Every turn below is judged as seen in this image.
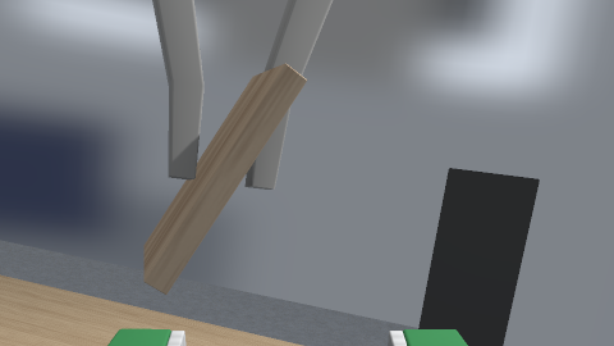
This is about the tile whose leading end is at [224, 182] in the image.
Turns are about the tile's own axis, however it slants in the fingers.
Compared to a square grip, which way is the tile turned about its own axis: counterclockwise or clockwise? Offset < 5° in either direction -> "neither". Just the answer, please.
clockwise
